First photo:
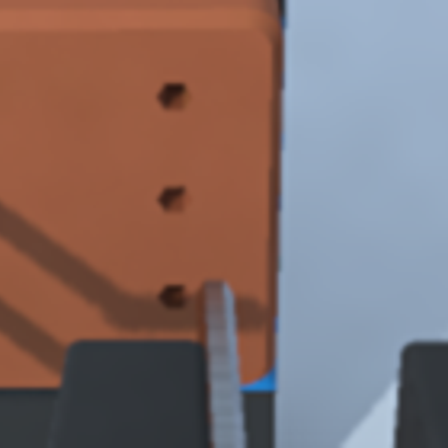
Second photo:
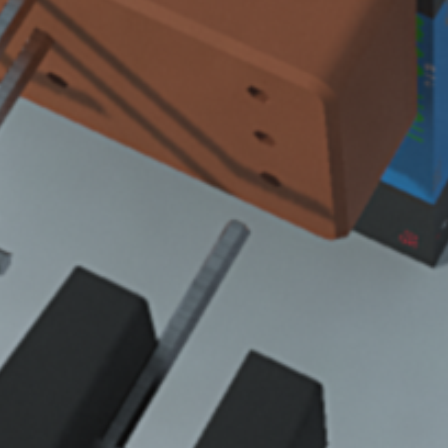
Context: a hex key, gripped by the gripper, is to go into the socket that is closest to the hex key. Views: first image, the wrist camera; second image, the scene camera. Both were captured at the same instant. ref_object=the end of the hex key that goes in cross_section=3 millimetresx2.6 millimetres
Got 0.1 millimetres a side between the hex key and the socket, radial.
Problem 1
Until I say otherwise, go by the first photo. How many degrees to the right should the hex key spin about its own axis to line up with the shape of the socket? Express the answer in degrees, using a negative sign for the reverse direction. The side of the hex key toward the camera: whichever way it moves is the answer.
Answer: -1

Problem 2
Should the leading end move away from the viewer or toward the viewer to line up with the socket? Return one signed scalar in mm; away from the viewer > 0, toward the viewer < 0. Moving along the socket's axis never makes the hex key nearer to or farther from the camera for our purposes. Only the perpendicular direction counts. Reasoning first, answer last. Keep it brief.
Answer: The first photo: leading end at [213, 291], socket at [174, 199]
The second photo: leading end at [240, 226], socket at [265, 138]
Let g be the gap along the axis, d the offset away from the first photo's camera, and s the offset to the right in the first photo
s ≈ 3.0 mm
In the first photo it looks 6.8 mm out along the axis: 0.64 g + 0.77 d - 0.02 s = 6.8
In the second photo it looks 10.1 mm out along the axis: 0.93 g + 0.36 d - 0.12 s = 10.1
Solving: g = 11.5 mm, d = -0.6 mm
Answer: 0.6

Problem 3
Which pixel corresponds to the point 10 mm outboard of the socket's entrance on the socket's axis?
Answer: [176, 284]

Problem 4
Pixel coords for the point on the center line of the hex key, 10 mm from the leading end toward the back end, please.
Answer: [220, 398]

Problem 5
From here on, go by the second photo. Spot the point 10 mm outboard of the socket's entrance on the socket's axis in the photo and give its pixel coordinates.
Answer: [224, 207]

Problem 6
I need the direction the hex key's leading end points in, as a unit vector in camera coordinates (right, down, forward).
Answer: [0.45, -0.84, 0.30]

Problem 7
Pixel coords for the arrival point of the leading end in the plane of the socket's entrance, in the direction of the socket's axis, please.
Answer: [287, 146]

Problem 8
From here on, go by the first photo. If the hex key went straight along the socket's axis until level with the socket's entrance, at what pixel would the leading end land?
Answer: [207, 192]
